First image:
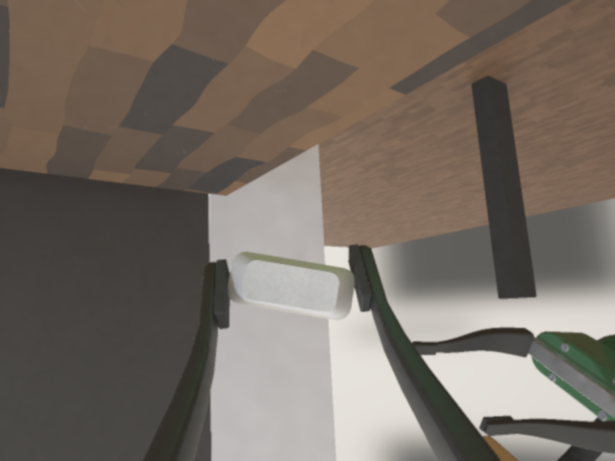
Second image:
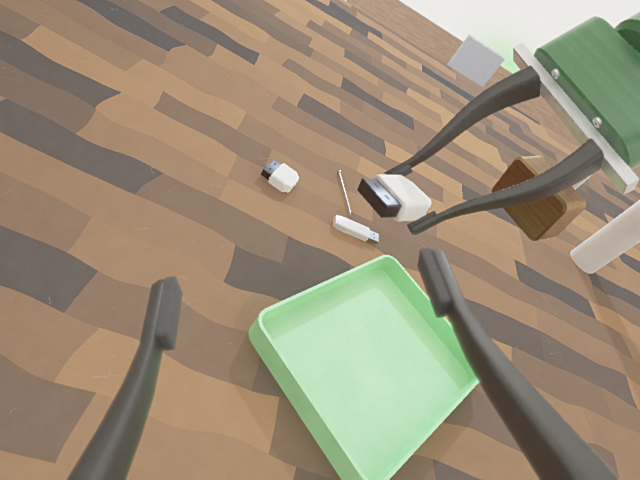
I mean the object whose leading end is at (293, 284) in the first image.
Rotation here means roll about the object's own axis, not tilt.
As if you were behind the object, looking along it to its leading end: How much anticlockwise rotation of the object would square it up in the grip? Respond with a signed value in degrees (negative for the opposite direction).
+16
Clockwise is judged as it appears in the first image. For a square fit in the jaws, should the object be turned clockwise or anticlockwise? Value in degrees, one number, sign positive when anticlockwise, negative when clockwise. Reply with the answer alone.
+16
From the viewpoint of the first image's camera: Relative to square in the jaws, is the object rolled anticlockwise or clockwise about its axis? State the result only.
clockwise
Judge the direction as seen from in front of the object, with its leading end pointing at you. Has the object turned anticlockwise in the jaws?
yes
